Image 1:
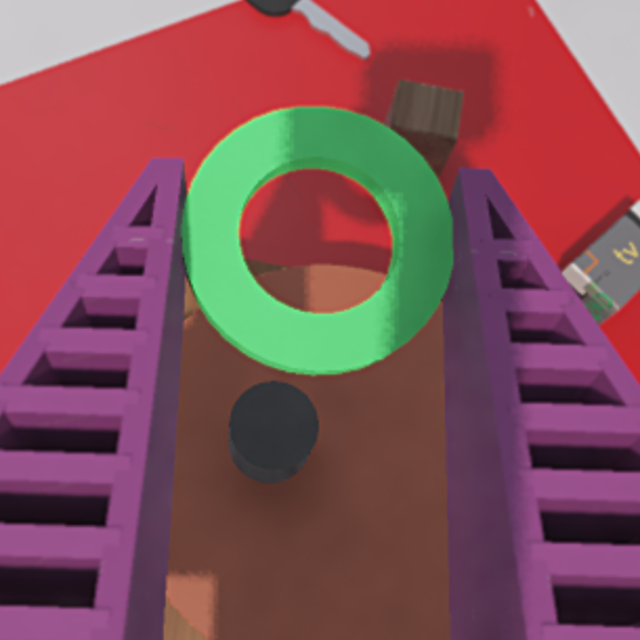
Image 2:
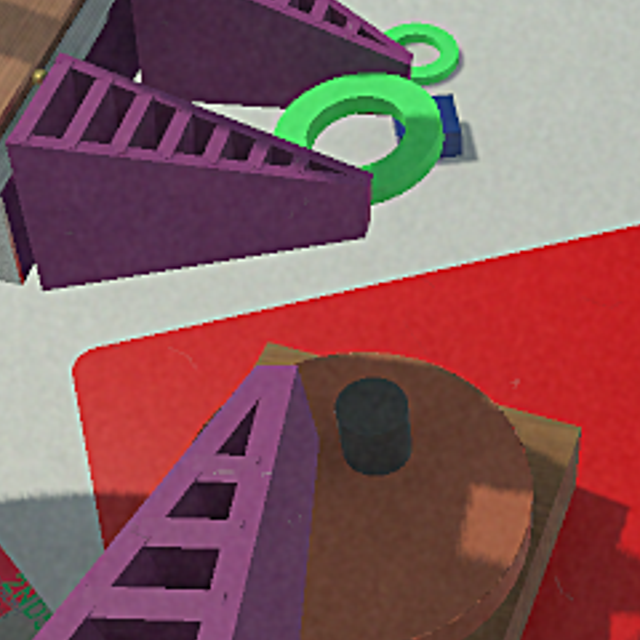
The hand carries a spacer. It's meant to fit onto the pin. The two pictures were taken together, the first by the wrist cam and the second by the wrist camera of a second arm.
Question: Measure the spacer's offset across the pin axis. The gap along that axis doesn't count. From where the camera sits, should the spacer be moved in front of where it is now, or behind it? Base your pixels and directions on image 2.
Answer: behind
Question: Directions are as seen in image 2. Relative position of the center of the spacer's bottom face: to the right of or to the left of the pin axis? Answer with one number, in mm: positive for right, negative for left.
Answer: 5.4
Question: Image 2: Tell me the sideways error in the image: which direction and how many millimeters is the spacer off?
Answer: Right, 5.4 mm
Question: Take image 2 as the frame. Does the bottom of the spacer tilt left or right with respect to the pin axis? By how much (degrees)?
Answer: right, 8.1°
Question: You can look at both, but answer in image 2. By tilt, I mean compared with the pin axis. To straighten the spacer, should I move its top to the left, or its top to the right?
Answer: Top to the right
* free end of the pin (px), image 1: (274, 424)
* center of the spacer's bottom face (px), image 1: (315, 242)
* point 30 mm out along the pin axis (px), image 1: (282, 393)
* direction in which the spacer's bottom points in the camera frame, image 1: [-0.09, 0.24, 0.97]
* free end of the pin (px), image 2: (371, 405)
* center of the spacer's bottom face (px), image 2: (360, 147)
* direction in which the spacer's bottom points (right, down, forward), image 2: [0.09, 0.51, 0.86]
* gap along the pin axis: 92.4 mm
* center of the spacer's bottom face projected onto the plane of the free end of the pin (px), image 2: (391, 409)
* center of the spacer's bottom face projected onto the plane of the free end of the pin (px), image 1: (275, 399)
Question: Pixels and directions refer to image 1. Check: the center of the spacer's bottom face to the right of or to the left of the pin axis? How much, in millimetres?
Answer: right, 0.4 mm
